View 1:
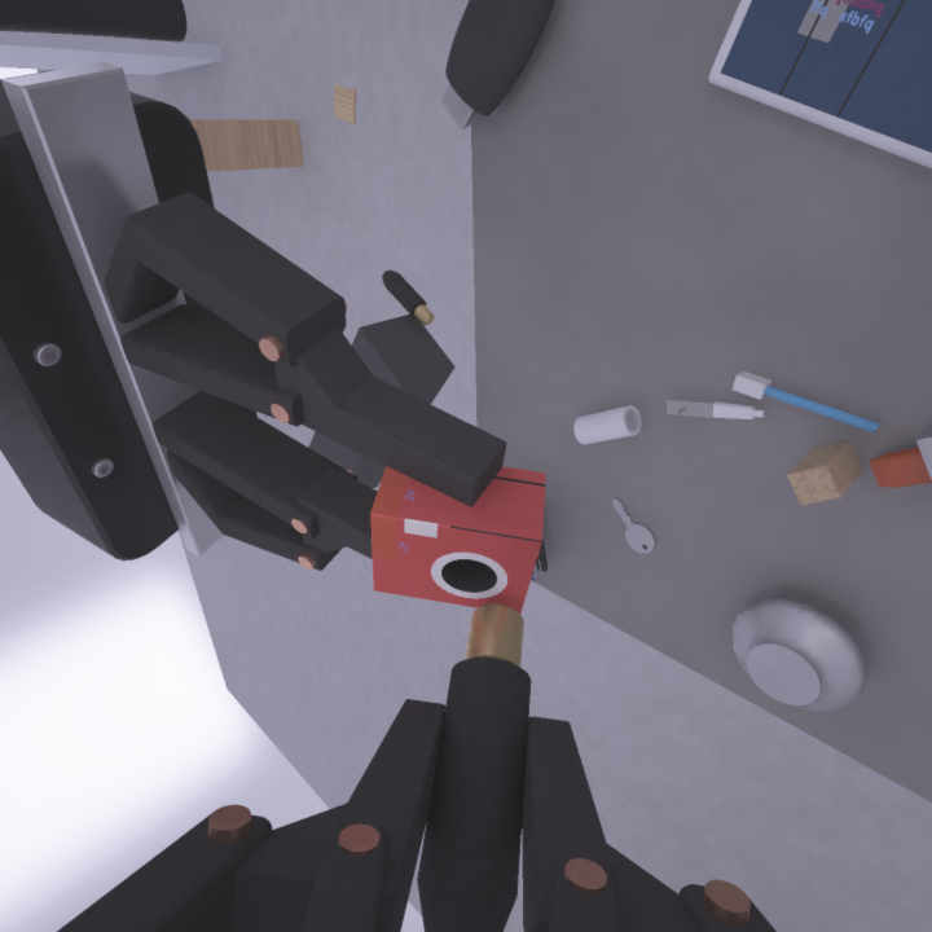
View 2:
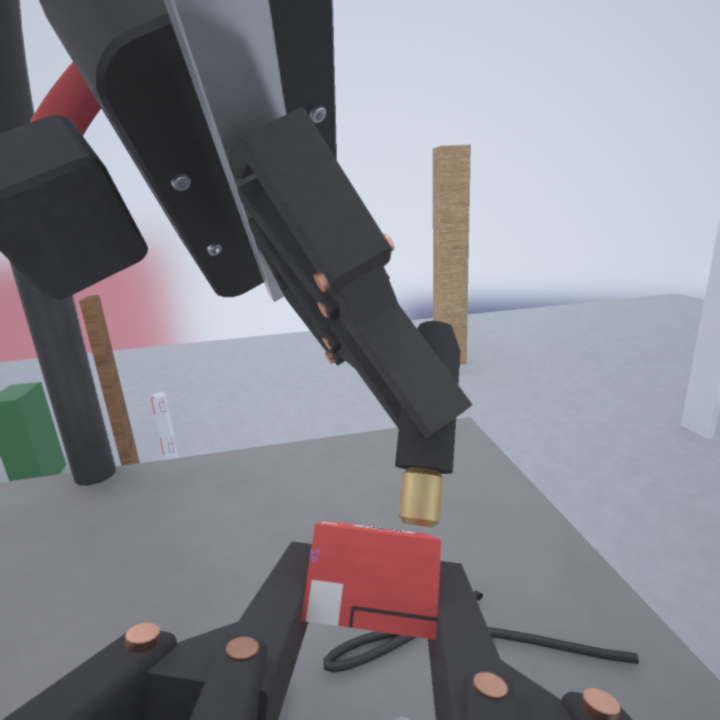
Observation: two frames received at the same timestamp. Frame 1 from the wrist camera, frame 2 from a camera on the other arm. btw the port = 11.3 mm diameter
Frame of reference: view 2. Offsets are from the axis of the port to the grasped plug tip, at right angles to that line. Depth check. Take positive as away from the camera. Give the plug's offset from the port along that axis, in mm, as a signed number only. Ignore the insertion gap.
+7.5

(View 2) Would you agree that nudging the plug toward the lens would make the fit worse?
No

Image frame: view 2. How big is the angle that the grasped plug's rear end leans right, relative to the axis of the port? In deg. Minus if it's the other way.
1
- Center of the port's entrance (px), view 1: (469, 576)
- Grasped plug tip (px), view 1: (498, 612)
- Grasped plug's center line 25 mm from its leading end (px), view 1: (484, 736)
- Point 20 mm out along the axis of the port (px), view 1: (454, 670)
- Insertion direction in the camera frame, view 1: [0.13, -0.69, 0.71]
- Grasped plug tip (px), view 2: (418, 525)
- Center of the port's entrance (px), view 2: (384, 529)
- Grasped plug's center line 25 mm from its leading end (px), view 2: (427, 428)
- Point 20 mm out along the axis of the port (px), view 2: (392, 445)
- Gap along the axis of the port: 1.7 mm
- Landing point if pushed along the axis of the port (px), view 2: (418, 532)
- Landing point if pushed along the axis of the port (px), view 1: (499, 605)
